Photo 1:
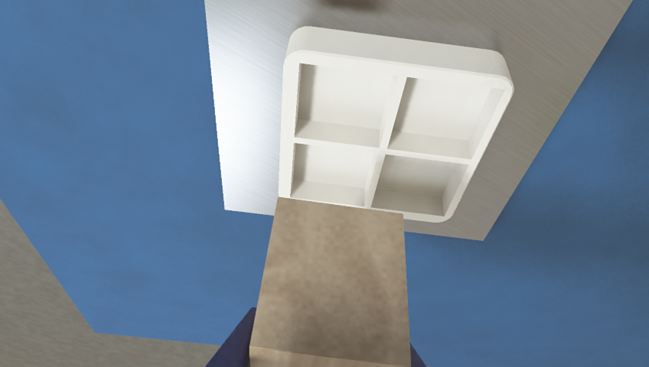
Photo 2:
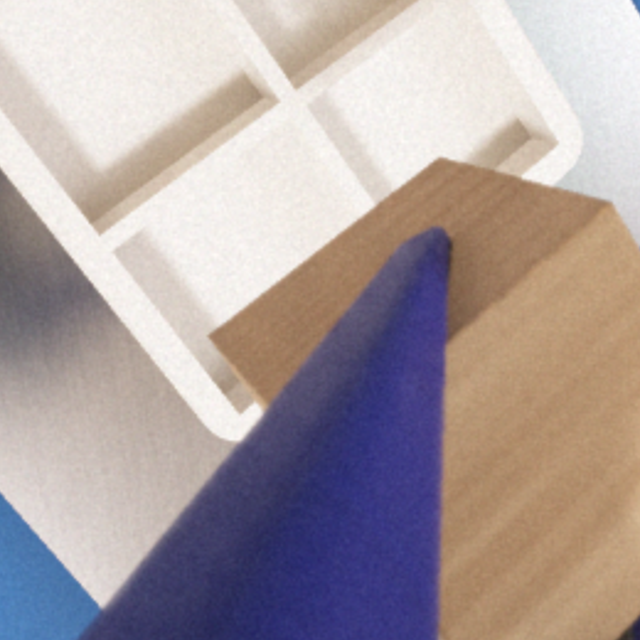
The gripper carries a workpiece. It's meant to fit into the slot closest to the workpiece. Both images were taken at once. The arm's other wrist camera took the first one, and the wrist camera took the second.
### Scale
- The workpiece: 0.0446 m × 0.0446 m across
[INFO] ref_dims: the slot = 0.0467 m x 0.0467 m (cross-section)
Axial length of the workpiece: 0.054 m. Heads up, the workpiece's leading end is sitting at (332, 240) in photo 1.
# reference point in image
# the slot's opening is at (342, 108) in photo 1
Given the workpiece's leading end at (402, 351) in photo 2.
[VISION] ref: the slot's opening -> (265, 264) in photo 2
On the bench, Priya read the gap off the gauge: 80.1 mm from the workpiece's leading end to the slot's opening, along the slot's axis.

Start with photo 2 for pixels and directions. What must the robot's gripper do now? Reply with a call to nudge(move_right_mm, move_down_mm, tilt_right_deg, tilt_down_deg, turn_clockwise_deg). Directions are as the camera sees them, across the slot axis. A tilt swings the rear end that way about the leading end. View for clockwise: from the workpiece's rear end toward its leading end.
nudge(-1.3, 0.9, 0, 0, -1)
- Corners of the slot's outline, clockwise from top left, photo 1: (299, 62), (398, 75), (379, 148), (294, 137)
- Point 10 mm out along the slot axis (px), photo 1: (341, 121)
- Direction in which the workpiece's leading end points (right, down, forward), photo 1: [0.07, -0.74, 0.67]
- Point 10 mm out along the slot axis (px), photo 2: (277, 273)
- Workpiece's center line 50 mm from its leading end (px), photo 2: (550, 454)
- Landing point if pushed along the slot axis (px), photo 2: (271, 259)
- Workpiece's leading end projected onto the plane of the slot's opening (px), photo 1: (342, 111)
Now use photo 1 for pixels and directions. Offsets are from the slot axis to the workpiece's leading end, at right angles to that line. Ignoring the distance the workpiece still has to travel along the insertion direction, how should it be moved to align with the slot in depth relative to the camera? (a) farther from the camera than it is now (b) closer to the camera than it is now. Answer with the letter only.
b
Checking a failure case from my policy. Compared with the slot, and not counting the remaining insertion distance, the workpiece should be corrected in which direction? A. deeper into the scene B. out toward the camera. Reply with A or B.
B
